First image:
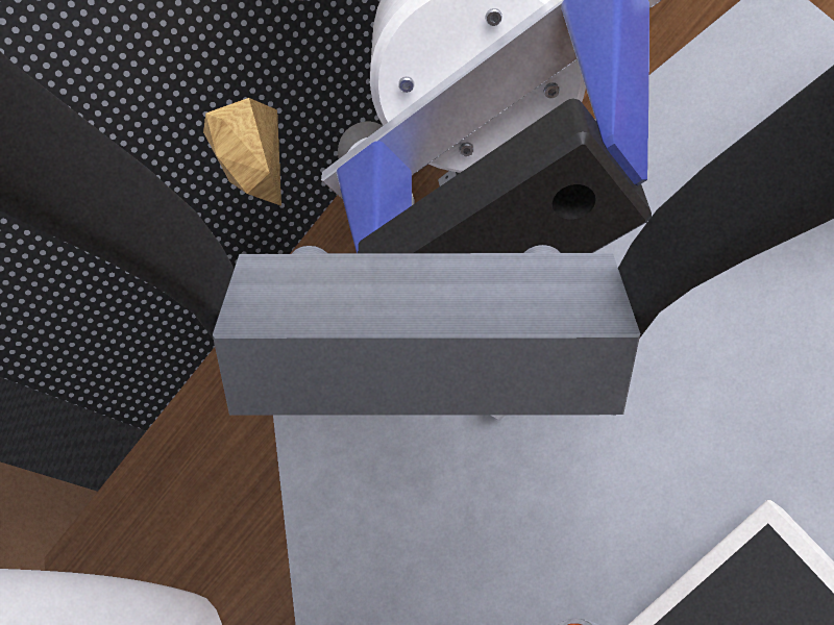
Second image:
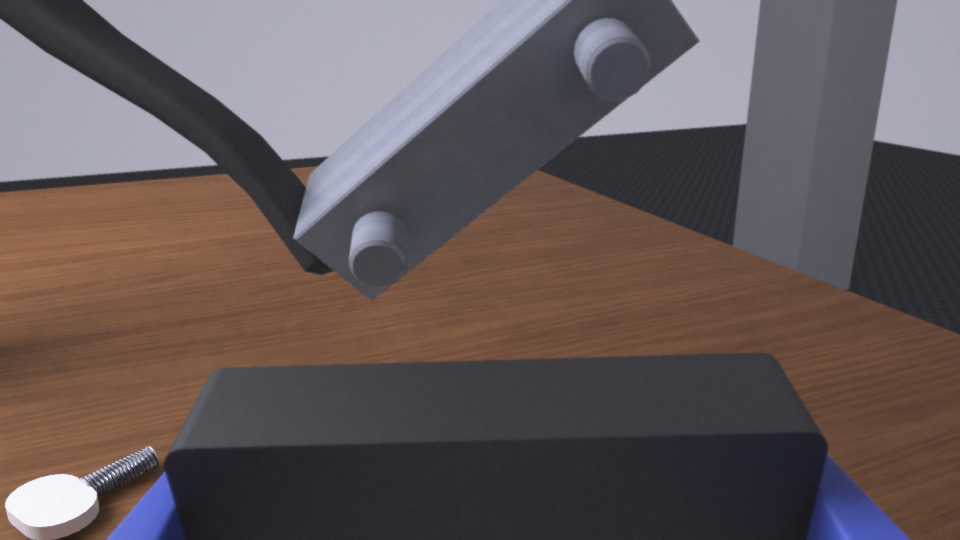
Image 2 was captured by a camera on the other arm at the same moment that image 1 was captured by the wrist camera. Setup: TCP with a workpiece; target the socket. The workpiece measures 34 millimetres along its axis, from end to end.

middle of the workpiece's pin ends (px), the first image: (425, 262)
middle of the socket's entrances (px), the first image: (492, 251)
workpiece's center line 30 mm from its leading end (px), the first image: (425, 361)
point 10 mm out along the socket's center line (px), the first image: (496, 279)
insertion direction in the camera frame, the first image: [-0.01, -0.70, 0.71]
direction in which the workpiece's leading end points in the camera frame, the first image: [0.01, -0.61, 0.79]
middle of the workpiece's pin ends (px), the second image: (490, 175)
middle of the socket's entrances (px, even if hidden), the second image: (497, 440)
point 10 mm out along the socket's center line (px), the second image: (496, 393)
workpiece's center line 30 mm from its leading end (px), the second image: (476, 99)
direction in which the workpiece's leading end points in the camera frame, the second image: [0.07, 0.56, -0.83]
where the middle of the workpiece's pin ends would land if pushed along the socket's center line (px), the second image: (494, 261)
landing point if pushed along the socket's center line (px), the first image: (423, 183)

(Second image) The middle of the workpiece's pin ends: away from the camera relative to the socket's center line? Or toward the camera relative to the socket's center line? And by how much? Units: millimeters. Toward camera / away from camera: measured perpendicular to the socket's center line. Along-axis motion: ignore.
toward, 26.1 mm

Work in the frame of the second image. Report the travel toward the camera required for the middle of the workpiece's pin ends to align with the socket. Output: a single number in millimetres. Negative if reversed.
-26.1

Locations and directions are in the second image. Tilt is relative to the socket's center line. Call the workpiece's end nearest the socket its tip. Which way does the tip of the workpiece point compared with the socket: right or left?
Right

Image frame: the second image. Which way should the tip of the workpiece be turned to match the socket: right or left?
Left

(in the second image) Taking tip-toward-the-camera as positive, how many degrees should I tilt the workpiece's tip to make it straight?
5.9 degrees

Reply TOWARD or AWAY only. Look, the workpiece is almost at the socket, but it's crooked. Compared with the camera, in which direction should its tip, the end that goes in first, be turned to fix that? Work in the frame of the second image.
TOWARD

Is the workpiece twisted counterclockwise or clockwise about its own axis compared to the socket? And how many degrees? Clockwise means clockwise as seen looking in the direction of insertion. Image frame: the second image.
clockwise, 39.3°
